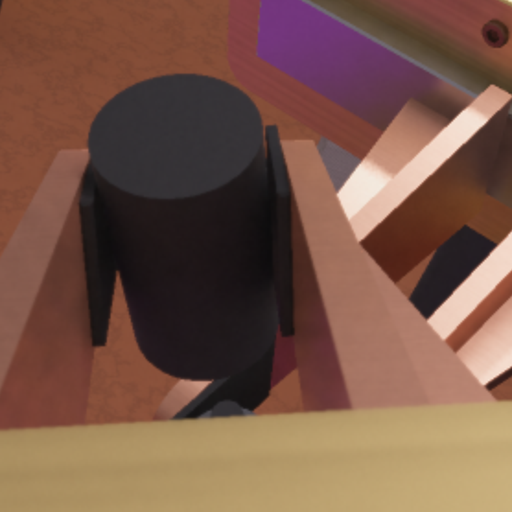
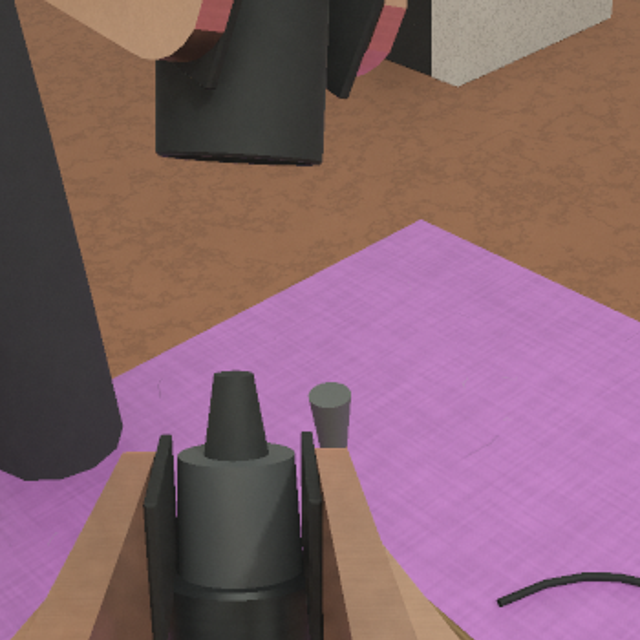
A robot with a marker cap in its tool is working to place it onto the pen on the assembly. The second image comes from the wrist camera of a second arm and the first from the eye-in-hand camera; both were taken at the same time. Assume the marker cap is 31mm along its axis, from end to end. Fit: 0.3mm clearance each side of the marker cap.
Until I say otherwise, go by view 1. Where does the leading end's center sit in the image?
[206, 321]
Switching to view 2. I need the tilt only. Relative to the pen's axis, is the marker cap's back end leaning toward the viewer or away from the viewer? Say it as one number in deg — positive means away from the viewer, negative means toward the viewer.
1
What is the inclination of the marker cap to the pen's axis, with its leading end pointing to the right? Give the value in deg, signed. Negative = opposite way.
-3
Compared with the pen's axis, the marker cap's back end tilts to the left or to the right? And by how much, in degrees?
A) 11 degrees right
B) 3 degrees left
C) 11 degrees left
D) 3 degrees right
D
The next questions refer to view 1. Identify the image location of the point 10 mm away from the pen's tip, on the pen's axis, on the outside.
[225, 373]
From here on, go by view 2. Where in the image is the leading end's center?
[239, 160]
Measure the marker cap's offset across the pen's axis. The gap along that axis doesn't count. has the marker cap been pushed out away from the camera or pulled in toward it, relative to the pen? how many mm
pushed out away from the camera, 1 mm
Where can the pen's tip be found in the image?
[233, 373]
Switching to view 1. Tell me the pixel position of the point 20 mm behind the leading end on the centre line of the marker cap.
[187, 207]
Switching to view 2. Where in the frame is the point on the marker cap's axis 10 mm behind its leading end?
[242, 54]
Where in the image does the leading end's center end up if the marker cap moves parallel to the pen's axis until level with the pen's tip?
[246, 371]
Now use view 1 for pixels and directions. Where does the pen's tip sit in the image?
[227, 414]
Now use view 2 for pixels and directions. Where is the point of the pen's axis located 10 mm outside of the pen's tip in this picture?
[230, 276]
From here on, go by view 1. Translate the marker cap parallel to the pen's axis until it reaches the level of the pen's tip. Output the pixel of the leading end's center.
[213, 415]
